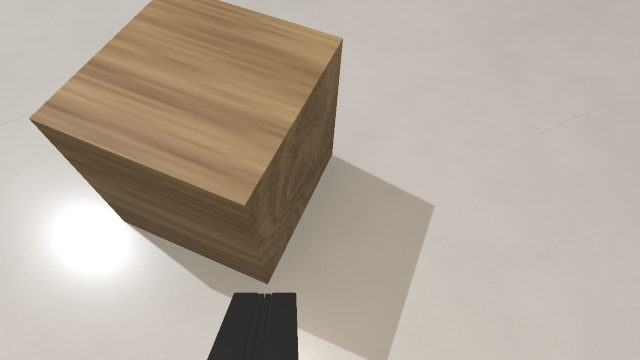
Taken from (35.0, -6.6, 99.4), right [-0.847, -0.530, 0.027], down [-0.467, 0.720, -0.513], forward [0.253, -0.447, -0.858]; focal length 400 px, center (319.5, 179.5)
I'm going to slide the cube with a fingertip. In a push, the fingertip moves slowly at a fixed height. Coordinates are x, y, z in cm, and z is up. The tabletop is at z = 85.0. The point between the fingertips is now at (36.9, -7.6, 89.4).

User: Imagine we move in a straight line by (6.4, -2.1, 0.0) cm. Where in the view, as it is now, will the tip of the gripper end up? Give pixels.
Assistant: (133, 146)

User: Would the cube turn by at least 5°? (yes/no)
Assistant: yes

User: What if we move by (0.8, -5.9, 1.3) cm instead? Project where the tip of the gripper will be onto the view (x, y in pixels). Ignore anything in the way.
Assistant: (362, 116)

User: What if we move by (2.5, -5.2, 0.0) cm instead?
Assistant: (298, 133)
